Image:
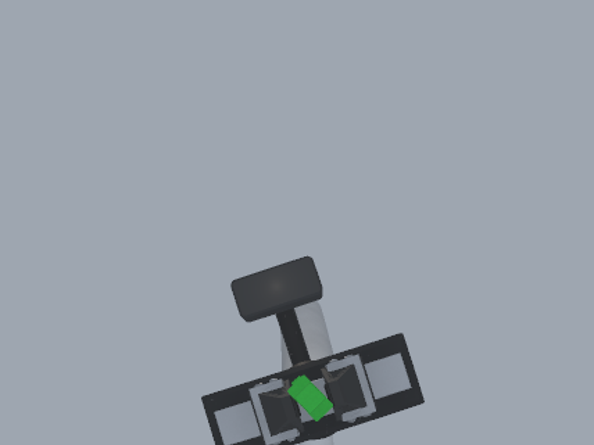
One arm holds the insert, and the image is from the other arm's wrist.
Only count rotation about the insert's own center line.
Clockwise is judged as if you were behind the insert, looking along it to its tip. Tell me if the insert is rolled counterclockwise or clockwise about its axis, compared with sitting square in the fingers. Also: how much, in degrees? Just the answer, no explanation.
27° clockwise
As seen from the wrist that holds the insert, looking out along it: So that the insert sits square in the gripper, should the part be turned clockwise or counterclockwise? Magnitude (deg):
27° counterclockwise
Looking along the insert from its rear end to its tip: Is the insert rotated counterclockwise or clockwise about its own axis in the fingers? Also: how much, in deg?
27° clockwise
